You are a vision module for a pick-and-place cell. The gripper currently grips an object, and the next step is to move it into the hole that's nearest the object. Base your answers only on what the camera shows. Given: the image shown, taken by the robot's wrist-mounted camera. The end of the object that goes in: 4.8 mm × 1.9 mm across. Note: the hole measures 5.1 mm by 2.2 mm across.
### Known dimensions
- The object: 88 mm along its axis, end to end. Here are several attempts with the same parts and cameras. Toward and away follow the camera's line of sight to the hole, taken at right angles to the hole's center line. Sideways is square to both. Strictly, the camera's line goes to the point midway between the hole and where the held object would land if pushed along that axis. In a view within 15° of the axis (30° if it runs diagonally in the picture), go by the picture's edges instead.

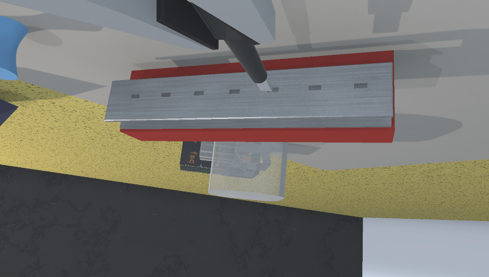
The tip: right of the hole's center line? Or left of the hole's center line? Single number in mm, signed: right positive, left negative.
-1.3
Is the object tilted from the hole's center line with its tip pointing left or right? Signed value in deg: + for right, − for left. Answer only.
-3
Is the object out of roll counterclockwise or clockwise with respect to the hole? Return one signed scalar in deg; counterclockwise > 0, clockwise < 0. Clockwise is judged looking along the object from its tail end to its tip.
-5
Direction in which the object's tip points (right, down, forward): [0.29, 0.27, 0.92]

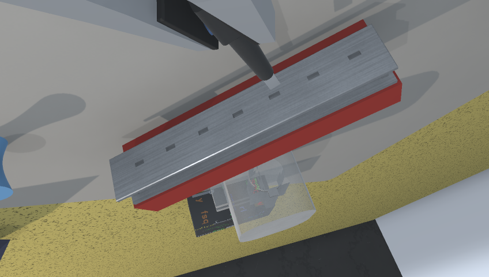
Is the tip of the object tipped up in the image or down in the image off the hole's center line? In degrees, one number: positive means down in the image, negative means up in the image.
-2
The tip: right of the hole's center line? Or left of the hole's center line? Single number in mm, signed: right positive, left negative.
+1.6
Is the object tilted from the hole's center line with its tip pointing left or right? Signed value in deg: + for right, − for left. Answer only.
-1
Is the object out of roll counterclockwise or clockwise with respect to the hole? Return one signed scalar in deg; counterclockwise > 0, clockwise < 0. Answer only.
+5
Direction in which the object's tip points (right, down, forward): [0.35, 0.23, 0.91]

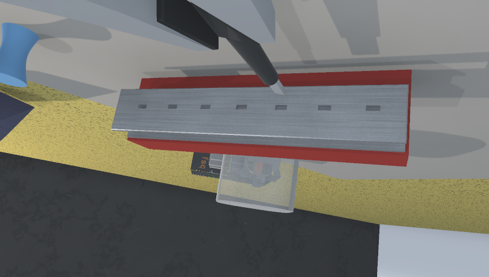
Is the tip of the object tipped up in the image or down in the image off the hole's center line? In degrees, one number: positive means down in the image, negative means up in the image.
+2
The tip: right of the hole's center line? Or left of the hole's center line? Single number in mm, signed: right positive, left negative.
+1.0
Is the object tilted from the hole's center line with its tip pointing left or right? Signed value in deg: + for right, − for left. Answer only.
+2
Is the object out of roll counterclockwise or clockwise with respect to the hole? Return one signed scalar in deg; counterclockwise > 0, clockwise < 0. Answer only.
-17
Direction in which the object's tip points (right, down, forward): [0.40, 0.31, 0.87]

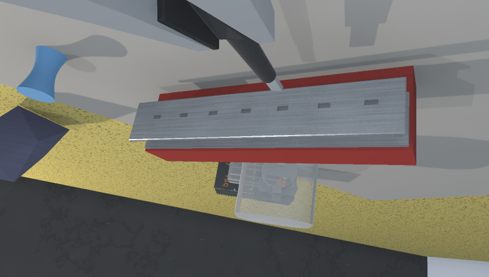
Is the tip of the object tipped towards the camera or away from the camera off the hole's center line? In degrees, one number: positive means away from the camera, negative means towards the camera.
+8
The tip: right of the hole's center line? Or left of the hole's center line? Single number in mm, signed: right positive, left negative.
+3.7
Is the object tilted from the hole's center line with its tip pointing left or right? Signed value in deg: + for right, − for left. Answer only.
-2
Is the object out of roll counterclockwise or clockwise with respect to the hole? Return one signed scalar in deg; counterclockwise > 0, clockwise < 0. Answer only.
-5
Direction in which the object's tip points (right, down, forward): [0.37, 0.27, 0.89]
